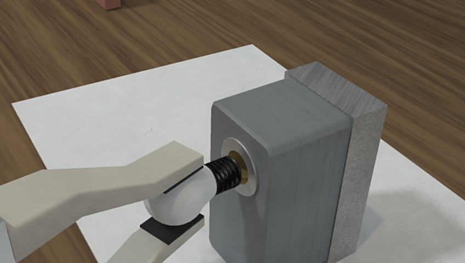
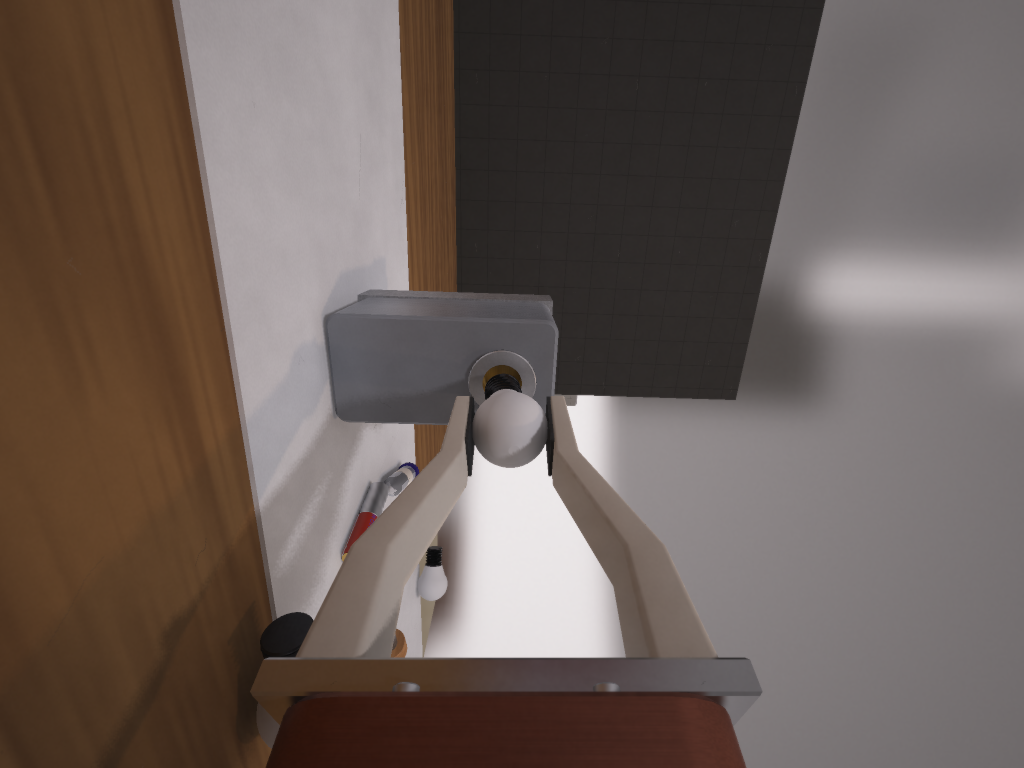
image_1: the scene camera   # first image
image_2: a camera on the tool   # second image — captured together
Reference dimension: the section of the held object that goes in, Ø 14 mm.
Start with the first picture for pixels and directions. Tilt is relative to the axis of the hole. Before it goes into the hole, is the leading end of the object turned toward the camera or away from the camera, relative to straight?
away

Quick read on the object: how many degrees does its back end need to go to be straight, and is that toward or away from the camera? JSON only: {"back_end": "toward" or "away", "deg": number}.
{"back_end": "away", "deg": 9}

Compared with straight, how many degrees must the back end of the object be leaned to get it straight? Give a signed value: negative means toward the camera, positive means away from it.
+9°

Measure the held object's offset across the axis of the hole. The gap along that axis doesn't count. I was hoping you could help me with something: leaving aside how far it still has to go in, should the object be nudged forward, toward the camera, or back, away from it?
back
